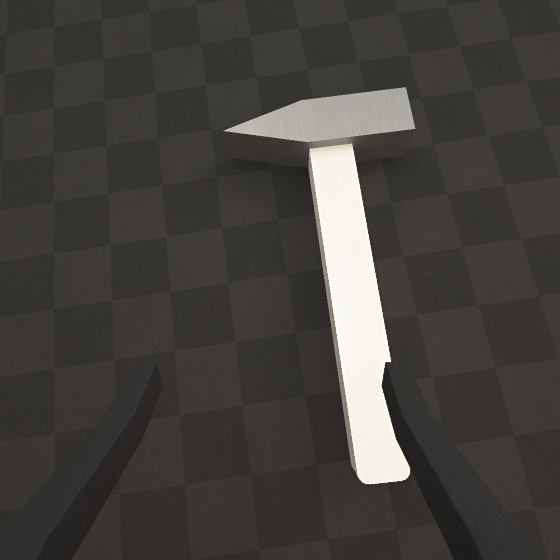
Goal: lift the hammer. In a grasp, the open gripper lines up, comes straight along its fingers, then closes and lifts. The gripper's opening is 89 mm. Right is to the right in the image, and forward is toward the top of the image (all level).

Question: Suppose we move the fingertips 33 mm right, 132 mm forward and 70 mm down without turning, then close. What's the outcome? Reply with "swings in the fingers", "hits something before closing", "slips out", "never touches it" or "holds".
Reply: holds
